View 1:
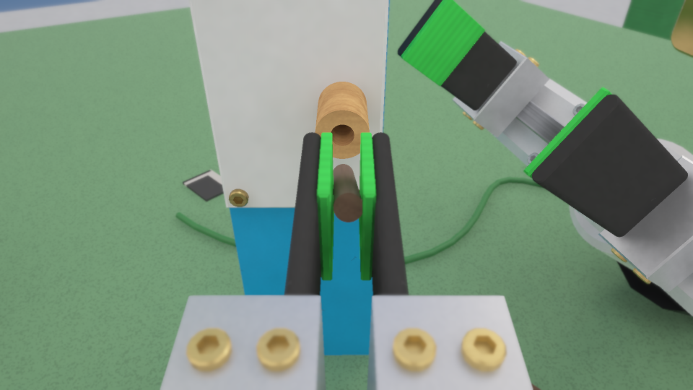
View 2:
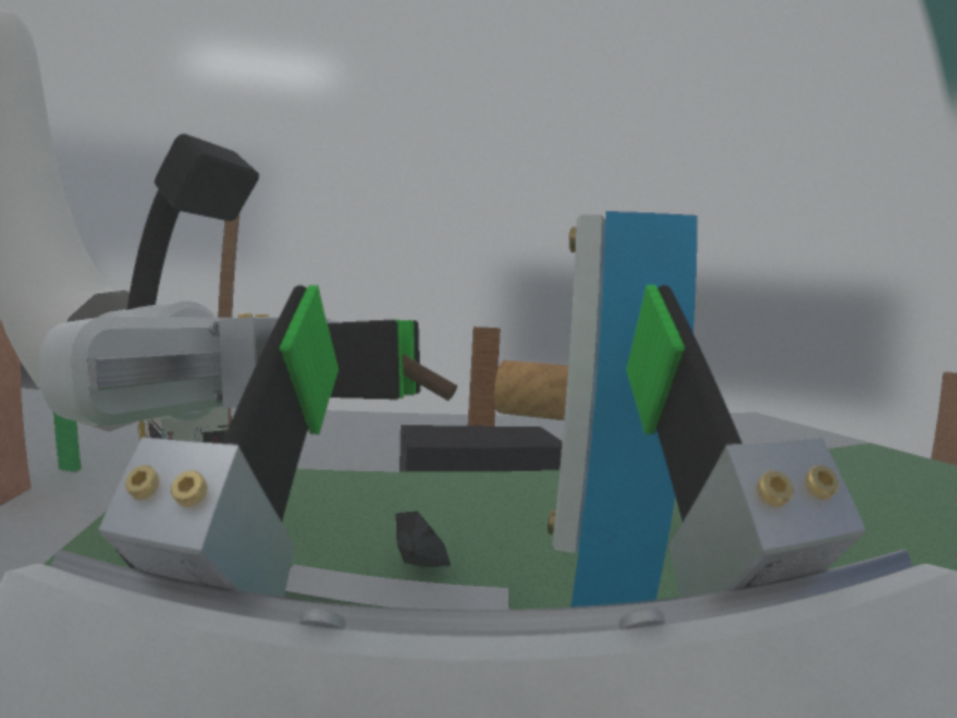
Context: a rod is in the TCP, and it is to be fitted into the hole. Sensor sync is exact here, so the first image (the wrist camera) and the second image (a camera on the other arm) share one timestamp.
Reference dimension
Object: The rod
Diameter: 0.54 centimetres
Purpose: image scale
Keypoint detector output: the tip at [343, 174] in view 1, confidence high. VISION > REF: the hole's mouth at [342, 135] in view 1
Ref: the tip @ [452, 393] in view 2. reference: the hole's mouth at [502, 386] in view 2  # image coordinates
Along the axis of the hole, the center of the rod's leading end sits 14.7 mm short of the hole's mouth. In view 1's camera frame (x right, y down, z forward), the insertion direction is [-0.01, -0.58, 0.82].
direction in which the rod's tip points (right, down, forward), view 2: [0.85, 0.46, -0.24]

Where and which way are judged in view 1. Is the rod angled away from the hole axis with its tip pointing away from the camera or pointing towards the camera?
away

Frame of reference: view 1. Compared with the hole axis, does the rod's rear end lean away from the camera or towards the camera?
towards
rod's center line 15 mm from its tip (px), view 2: [409, 368]
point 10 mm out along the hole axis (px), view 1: [342, 153]

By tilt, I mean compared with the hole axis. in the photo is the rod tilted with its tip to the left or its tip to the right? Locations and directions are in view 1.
left

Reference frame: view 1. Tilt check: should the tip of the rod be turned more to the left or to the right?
right
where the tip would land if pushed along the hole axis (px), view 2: [501, 398]

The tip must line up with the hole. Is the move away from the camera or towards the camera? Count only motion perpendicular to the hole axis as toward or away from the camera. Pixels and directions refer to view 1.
towards

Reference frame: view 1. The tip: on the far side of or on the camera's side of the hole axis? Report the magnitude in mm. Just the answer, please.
far side, 3 mm
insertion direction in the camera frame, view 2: [0.95, 0.07, -0.31]
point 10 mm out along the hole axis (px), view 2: [468, 383]
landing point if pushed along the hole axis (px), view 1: [343, 145]

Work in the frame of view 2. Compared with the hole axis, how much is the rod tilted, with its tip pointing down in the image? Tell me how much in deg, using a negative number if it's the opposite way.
23

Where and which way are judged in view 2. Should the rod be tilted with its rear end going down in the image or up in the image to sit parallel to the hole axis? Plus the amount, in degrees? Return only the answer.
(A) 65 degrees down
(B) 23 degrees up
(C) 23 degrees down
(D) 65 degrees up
C
